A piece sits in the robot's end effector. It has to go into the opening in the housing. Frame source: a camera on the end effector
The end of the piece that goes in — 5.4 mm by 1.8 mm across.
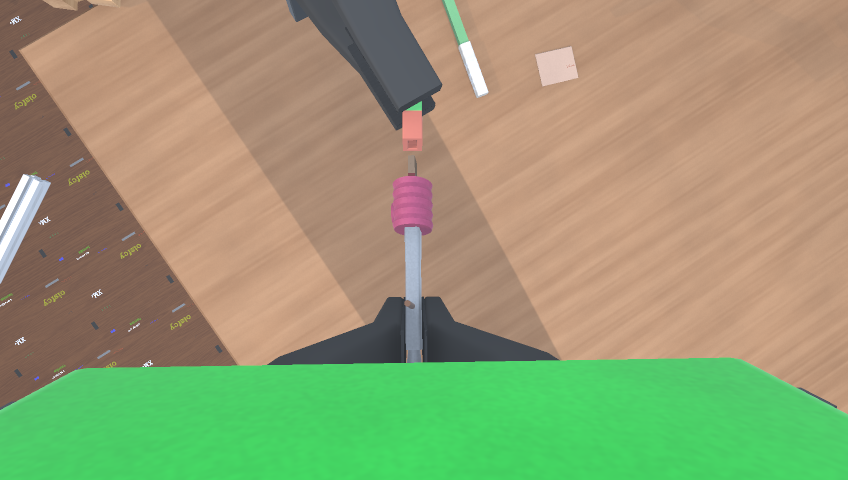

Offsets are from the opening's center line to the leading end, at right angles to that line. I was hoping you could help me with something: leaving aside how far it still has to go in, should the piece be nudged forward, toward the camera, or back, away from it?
back
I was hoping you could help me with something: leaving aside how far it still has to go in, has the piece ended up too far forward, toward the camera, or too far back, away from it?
forward
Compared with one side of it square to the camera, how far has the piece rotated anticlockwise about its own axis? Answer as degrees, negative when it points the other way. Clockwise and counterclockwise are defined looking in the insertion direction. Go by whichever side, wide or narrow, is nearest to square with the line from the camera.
6
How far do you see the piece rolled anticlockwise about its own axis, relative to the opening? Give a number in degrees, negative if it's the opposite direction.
6
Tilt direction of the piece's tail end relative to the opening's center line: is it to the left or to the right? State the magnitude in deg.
0°
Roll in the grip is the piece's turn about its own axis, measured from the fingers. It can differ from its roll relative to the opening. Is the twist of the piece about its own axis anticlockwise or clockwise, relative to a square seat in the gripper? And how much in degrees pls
6° anticlockwise
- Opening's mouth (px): (412, 144)
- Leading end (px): (412, 158)
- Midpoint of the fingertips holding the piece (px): (414, 324)
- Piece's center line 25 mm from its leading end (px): (413, 247)
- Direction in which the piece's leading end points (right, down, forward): [-0.01, -0.98, 0.21]
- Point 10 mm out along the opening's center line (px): (412, 176)
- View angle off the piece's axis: 68°
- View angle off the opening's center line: 67°
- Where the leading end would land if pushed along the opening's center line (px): (412, 129)
